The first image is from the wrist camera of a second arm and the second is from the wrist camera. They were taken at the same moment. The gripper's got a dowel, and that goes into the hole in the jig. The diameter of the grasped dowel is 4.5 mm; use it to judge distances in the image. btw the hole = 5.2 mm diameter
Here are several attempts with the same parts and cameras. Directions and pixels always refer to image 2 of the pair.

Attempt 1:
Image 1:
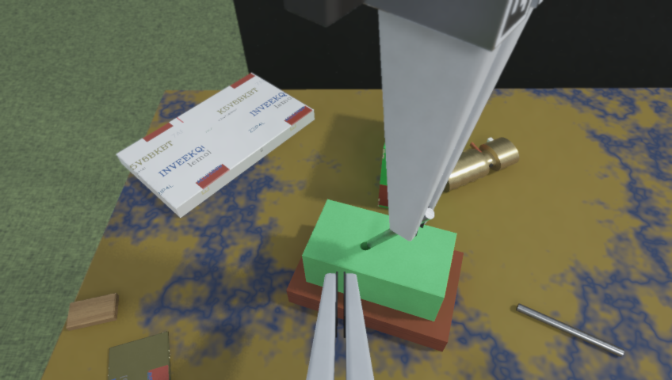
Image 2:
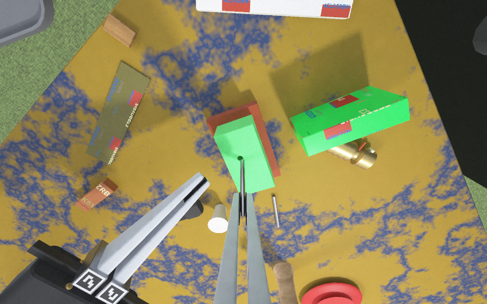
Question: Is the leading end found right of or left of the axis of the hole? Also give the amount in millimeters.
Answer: Right, 2.1 mm
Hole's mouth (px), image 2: (240, 158)
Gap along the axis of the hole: 1.2 mm

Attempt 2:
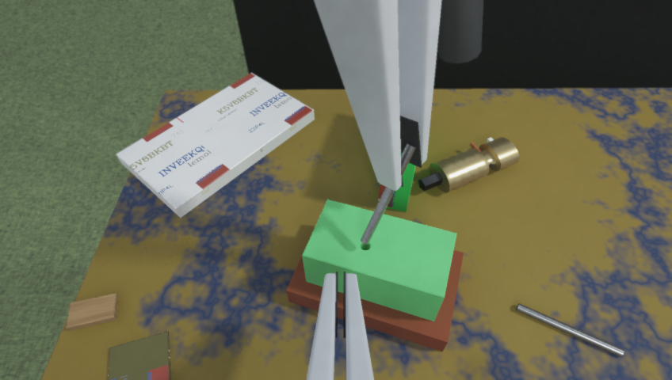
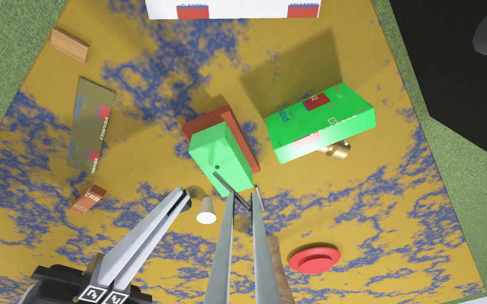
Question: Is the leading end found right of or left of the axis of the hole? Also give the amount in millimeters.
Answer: Left, 2.1 mm
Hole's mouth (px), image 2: (217, 167)
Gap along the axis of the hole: 7.3 mm
